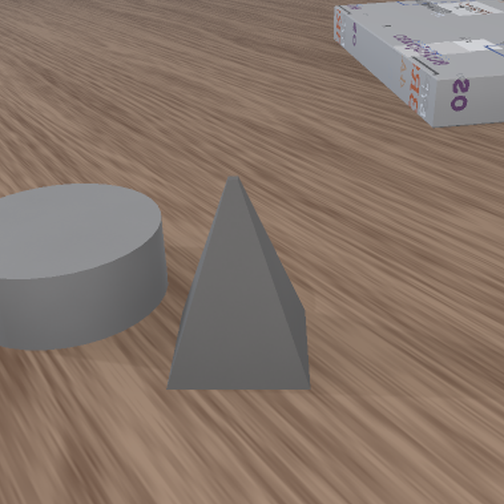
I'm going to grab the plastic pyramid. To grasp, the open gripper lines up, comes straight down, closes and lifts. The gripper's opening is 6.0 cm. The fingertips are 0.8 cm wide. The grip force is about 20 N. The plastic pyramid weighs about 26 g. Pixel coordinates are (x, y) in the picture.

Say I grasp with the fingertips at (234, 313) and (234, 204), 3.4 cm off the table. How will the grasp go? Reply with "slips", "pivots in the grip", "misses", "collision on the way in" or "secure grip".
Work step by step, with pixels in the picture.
Way in: clear.
The fingers overlap it by 1.9 cm from their tips.
Width at the pads: 1.5 cm
Once gripped, the pads press on it about 20° from head-on.
Weight: about 26 g
Center of mass: (238, 306), 0.1 cm horizontally from the middle of where it's gripped
The pads can hold that.
Answer: secure grip
